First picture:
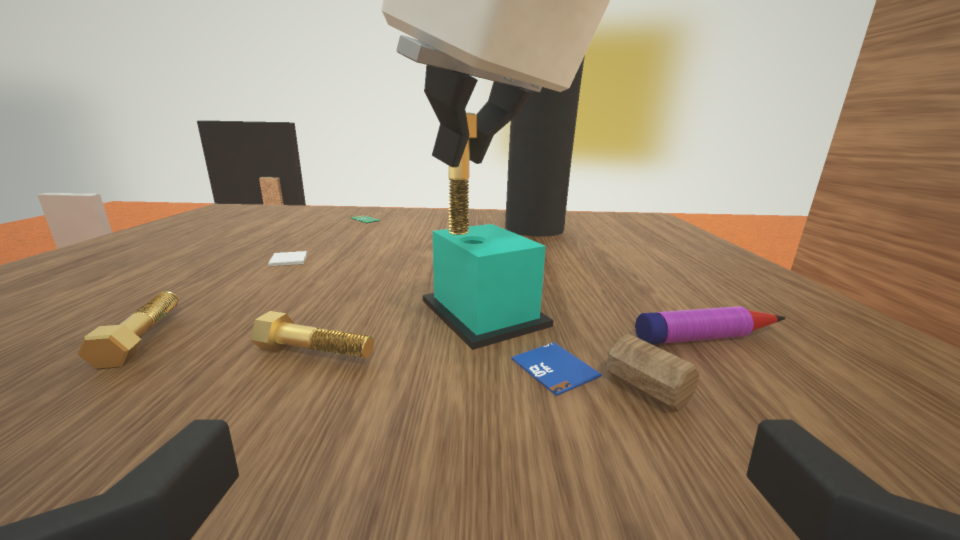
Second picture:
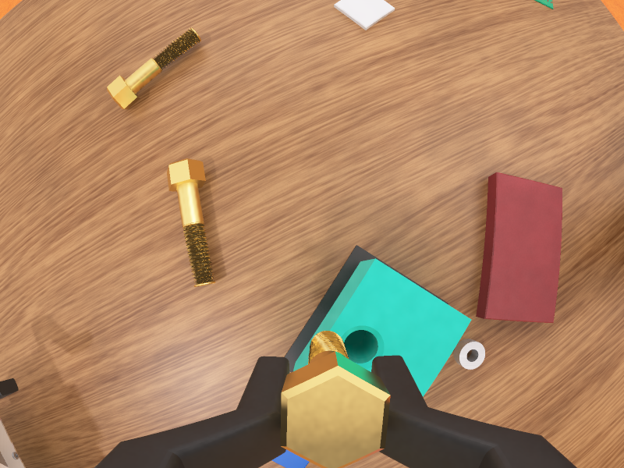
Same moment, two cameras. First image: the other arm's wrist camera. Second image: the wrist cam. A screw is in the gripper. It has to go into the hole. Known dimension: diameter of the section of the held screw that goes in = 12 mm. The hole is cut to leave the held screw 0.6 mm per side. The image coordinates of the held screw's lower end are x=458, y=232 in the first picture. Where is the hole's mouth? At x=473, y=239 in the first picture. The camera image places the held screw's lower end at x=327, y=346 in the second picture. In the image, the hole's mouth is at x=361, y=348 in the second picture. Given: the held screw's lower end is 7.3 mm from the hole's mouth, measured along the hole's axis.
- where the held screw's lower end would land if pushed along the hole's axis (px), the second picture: x=326, y=342
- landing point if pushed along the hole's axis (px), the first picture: x=458, y=244
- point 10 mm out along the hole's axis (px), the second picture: x=364, y=354
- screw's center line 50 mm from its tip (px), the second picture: x=332, y=396
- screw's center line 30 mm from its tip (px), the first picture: x=458, y=180
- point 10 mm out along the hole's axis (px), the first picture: x=473, y=224

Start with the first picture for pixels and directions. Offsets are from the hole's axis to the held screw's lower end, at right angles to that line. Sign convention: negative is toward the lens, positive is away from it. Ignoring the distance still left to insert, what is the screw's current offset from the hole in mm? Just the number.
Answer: -10.1

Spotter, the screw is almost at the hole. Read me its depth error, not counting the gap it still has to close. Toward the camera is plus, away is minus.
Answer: +10.1 mm

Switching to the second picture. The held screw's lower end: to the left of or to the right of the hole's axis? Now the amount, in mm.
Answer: left, 13.0 mm

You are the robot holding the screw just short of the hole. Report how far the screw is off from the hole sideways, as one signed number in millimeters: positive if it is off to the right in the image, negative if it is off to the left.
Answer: -13.0 mm
